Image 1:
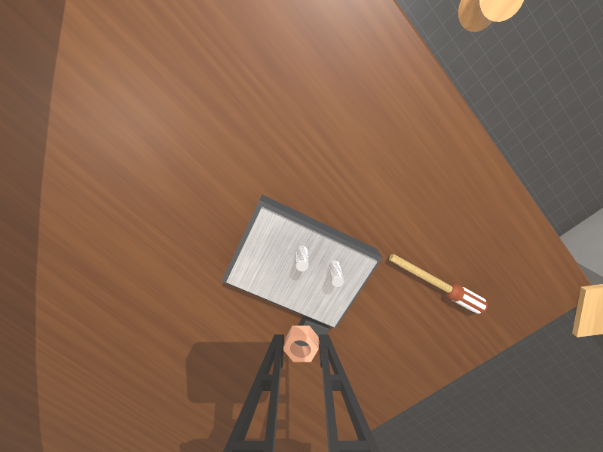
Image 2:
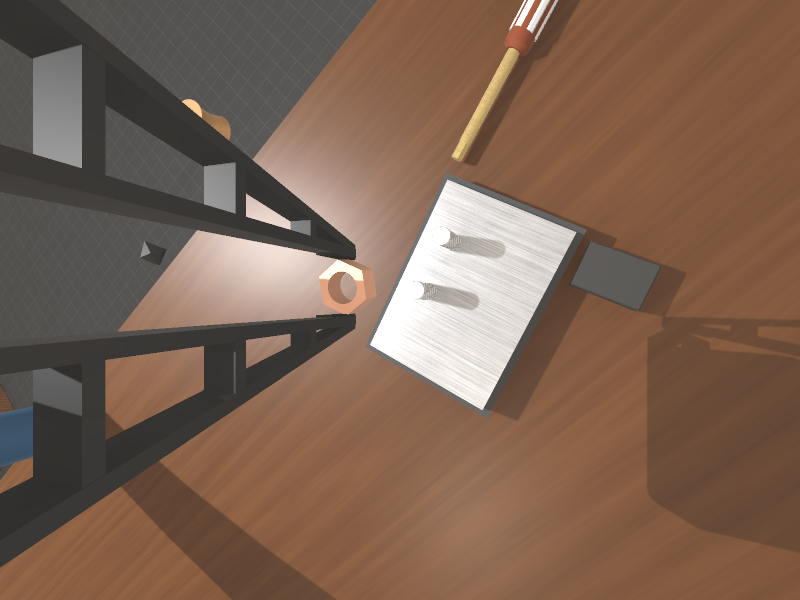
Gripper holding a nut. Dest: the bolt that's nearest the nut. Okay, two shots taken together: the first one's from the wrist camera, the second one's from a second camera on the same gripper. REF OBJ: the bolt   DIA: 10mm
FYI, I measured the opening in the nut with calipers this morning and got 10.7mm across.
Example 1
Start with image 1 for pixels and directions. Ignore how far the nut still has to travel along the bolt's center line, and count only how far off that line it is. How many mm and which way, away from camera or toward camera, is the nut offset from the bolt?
1.6 mm away from the camera.

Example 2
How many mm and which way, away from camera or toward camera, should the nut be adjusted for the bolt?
1.6 mm toward the camera.

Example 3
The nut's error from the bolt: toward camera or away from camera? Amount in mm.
Away from camera, 1.6 mm.

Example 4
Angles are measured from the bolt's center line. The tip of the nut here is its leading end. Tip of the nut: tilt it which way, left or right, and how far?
7° to the left

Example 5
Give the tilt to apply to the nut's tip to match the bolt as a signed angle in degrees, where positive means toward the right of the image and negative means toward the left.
-7°

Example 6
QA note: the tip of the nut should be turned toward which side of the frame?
Left
